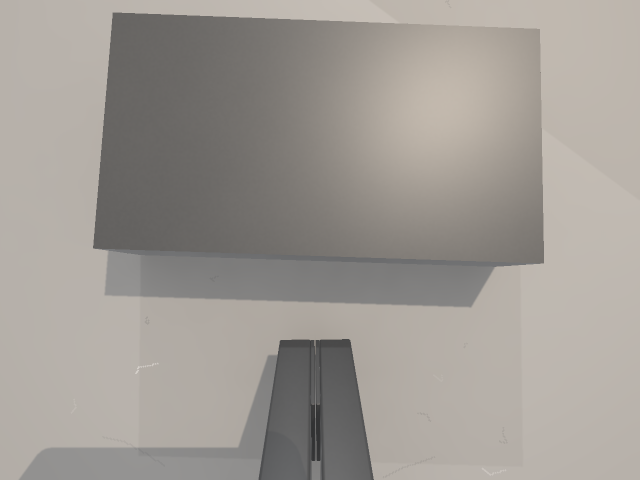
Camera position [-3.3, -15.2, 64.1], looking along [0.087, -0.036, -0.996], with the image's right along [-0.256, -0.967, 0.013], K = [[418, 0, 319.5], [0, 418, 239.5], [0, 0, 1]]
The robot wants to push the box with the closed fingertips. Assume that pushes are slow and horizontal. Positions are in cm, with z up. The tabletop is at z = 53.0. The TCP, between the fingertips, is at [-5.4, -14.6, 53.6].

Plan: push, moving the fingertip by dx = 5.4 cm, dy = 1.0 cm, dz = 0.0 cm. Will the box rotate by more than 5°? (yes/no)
yes
